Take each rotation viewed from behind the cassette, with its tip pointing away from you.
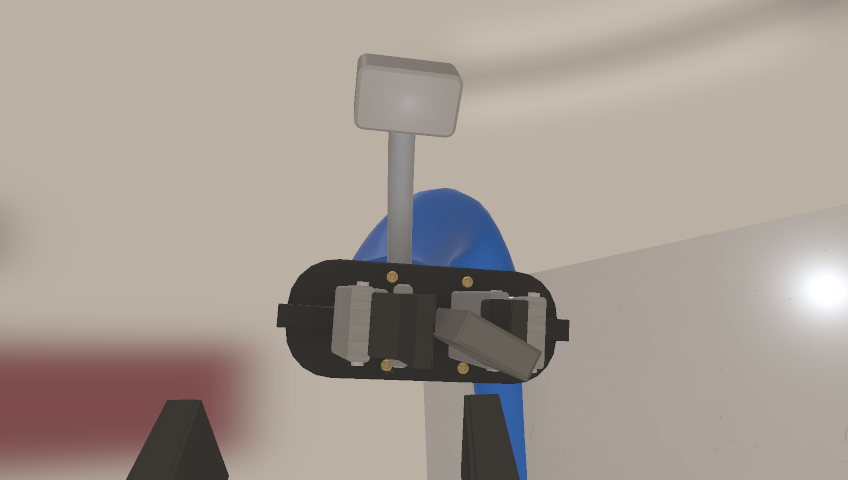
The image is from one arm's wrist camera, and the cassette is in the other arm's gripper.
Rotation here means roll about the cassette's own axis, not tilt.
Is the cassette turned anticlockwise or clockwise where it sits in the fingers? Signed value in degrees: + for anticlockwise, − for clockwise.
25.4

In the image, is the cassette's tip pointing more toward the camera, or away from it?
Toward
